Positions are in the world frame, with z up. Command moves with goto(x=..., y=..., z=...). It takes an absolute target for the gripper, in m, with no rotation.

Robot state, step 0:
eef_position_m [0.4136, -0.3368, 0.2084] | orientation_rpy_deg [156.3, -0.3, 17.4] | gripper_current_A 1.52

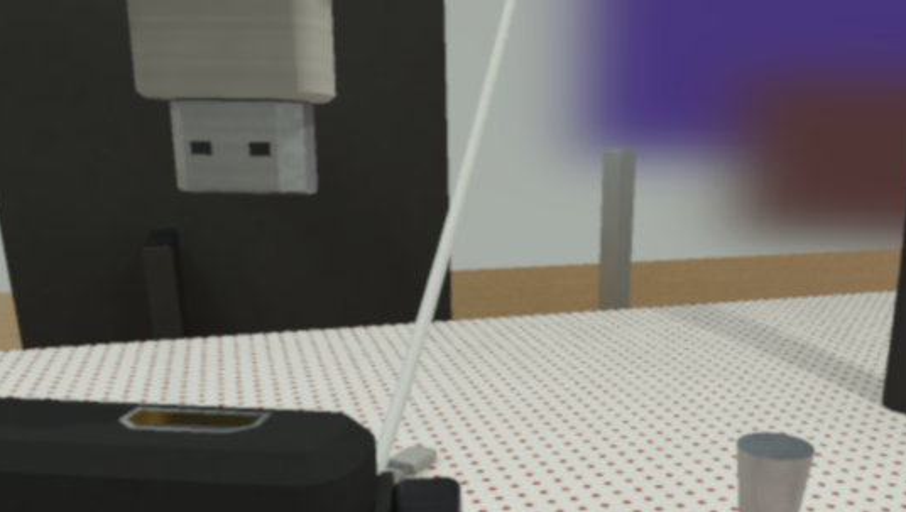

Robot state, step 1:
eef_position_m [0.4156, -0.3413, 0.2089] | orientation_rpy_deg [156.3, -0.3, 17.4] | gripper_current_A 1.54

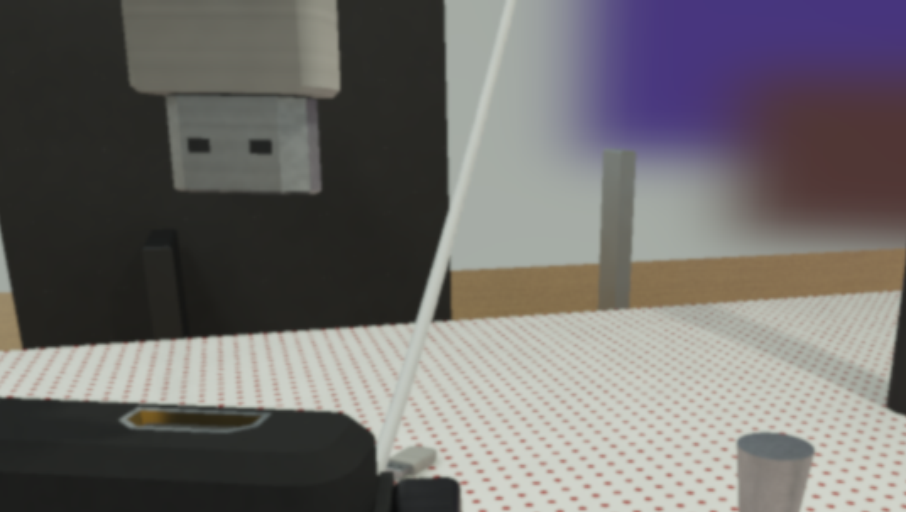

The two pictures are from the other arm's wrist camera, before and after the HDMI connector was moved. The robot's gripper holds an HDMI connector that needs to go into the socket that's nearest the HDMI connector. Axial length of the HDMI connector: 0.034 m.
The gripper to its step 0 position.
goto(x=0.4136, y=-0.3368, z=0.2084)
